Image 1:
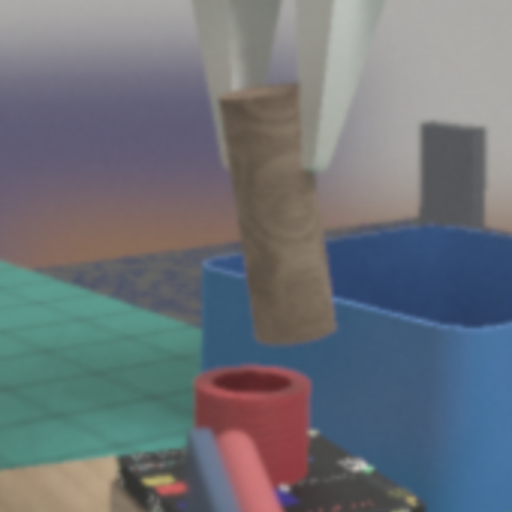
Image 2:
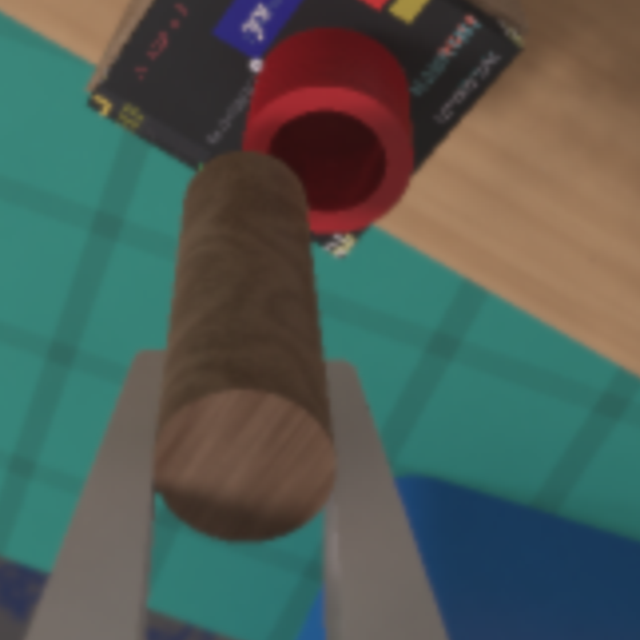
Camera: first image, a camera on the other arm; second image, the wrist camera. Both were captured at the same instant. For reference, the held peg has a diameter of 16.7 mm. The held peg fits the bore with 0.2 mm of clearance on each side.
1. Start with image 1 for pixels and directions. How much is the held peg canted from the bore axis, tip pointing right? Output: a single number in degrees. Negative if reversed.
9

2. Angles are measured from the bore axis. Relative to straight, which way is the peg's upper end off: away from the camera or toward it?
Its upper end is off toward the camera.

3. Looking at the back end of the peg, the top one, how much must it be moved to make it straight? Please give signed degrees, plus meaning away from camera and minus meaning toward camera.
+2°

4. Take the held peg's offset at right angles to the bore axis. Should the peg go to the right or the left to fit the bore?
It should go to the left.

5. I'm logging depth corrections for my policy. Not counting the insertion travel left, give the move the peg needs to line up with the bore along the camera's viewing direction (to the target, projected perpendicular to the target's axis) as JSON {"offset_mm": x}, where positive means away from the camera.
{"offset_mm": 5.4}

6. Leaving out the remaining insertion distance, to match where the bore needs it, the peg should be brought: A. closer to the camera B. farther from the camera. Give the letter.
B

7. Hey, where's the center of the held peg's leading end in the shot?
(295, 331)

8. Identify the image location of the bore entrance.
(251, 382)

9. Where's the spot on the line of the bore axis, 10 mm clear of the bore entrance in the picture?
(252, 335)

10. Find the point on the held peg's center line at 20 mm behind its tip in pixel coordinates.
(282, 237)

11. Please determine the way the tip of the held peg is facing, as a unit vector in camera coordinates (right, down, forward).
[0.19, 0.96, 0.22]

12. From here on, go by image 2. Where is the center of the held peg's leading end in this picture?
(245, 207)

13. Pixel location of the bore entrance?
(326, 162)

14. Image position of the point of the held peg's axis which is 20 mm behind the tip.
(244, 288)

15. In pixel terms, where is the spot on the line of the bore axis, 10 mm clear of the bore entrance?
(323, 201)

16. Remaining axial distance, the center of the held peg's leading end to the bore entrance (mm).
12.4 mm

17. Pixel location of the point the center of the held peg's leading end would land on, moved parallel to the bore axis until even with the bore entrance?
(253, 159)

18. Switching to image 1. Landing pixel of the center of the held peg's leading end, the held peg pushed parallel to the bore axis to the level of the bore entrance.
(294, 389)
